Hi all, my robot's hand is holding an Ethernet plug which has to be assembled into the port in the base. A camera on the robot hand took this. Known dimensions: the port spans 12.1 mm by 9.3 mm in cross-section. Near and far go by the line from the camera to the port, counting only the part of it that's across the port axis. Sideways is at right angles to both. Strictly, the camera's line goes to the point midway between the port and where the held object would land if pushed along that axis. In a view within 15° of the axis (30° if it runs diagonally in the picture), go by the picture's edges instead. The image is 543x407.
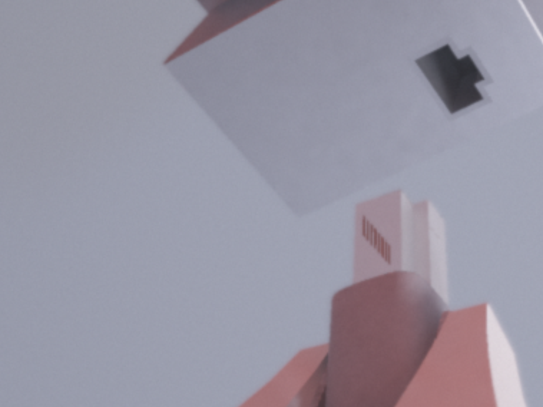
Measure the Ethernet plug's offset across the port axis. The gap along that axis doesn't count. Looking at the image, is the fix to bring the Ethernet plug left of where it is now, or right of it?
The fix is to bring it right.
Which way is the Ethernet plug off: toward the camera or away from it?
Toward the camera, 2 mm.
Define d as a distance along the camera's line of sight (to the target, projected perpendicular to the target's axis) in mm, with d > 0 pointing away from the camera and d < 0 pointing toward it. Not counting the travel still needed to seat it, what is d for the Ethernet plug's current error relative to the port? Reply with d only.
-2
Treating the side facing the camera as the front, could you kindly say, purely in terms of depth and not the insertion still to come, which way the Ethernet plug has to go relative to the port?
Toward the back
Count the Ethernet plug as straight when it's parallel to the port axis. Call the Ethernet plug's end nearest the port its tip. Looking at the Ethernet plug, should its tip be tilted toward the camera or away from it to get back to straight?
away
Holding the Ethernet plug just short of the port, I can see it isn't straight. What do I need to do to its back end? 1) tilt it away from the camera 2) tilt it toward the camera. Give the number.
2
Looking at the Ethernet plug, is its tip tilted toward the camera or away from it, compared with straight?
toward
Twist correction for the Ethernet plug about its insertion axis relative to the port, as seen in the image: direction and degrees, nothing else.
counterclockwise 8°
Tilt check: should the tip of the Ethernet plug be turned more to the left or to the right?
right
